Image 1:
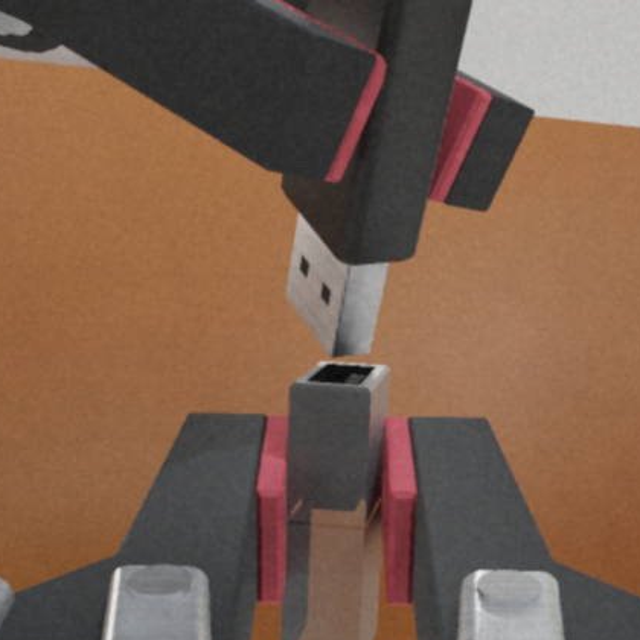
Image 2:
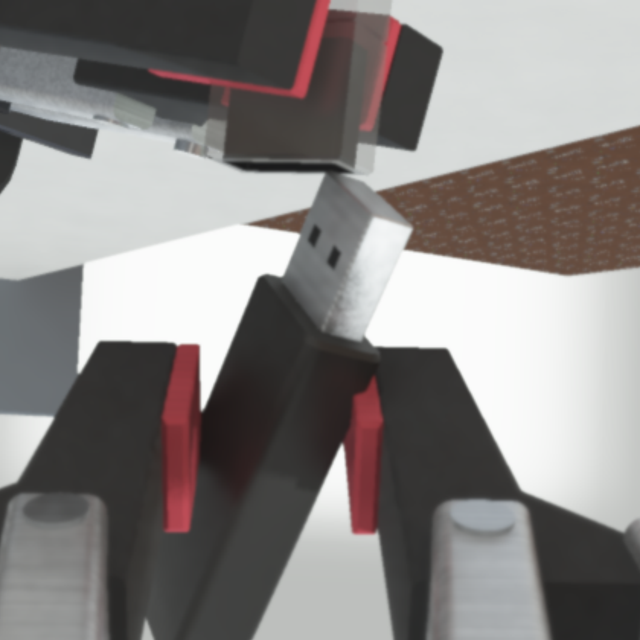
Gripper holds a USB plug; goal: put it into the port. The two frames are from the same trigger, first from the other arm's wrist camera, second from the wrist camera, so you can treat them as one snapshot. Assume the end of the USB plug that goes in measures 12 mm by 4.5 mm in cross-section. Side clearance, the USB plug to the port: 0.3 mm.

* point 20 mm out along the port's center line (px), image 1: (352, 161)
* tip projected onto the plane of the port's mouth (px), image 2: (372, 160)
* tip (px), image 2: (368, 196)
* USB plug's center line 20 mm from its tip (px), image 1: (359, 149)
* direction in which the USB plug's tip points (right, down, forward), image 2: [0.38, -0.86, -0.33]
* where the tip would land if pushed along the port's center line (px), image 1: (324, 356)
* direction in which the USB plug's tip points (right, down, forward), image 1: [-0.17, 0.77, 0.61]
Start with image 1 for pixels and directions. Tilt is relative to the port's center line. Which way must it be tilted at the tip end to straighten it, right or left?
right
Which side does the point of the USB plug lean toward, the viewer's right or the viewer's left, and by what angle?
The viewer's left, 7°
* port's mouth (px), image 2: (287, 167)
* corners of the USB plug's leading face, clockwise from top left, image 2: (325, 168), (365, 181), (415, 227), (372, 214)
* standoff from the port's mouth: 0.0034 m
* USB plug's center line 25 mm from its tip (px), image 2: (268, 427)
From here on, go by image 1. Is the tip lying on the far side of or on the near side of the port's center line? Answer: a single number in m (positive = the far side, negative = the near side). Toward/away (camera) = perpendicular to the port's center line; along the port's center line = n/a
0.0111
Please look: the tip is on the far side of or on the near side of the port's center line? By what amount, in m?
0.0111 m to the far side
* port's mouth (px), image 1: (342, 373)
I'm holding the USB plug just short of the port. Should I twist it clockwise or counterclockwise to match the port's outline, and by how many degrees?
Clockwise, 37 degrees.
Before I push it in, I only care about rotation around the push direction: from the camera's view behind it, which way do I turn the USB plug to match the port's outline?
Clockwise
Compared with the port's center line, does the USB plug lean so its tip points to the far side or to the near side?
far side
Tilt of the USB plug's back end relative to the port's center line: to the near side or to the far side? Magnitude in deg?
26° to the near side
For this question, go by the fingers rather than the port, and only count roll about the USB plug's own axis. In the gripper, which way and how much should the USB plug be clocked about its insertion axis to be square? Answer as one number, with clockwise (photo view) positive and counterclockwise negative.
-20°
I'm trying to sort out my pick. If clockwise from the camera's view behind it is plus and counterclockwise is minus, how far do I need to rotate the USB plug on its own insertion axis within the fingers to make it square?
-20°
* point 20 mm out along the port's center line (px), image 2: (265, 369)
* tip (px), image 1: (326, 324)
